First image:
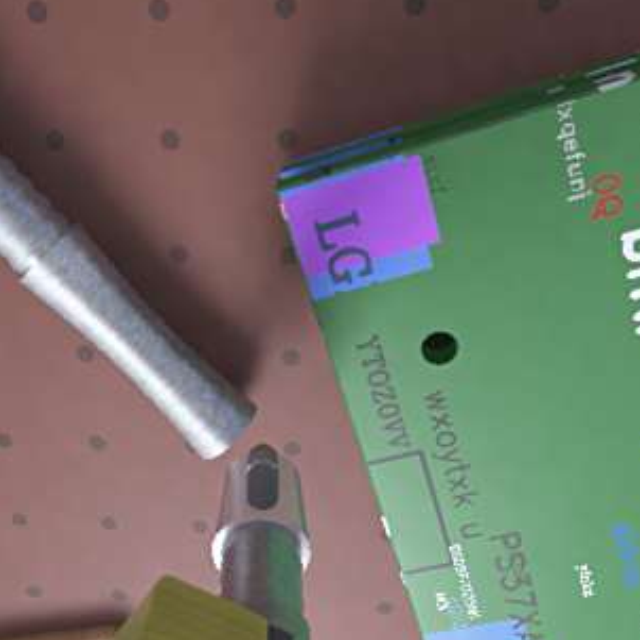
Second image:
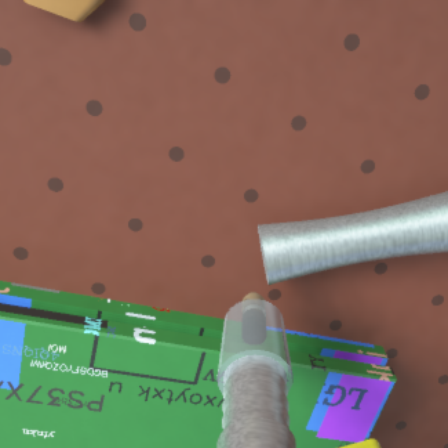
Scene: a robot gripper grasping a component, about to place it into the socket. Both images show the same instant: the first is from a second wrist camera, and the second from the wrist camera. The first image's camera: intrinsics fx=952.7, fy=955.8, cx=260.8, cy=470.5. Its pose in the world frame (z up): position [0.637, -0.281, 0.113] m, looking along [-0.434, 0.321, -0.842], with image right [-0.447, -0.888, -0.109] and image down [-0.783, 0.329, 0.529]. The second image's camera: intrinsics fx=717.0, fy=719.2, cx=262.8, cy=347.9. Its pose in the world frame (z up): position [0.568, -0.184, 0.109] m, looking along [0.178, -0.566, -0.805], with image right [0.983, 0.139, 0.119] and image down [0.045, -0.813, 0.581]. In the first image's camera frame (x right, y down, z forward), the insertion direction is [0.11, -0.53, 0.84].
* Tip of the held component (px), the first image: (263, 451)
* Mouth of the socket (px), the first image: (439, 348)
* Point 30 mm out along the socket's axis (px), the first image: (456, 490)
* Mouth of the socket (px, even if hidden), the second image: (257, 416)
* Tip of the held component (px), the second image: (253, 298)
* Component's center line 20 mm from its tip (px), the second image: (255, 380)
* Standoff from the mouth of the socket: 0.03 cm
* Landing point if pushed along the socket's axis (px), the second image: (253, 297)
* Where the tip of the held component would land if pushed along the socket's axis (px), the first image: (263, 450)
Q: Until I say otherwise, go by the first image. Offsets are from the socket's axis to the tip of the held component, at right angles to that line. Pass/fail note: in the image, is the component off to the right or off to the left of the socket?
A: Off to the left
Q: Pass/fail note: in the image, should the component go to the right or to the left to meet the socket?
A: To the right
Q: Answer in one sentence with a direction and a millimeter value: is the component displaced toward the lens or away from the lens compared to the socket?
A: It is displaced 15.3 mm away from the lens.
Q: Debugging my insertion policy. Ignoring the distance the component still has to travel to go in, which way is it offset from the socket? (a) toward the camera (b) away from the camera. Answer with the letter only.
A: b
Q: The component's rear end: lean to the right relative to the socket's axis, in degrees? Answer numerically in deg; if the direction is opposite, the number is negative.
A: 6
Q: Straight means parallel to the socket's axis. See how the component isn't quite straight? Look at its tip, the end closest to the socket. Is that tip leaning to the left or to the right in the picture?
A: Left
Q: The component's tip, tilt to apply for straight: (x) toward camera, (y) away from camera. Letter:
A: y
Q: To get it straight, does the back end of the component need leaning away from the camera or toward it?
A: Toward the camera
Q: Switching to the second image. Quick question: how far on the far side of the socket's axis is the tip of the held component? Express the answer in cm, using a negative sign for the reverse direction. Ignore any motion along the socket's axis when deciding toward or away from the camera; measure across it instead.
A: -2.52
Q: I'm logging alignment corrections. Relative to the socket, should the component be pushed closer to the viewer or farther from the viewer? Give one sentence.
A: It should be pushed farther from the viewer.
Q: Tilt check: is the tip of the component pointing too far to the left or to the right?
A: right
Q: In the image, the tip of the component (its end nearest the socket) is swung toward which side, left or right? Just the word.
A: right
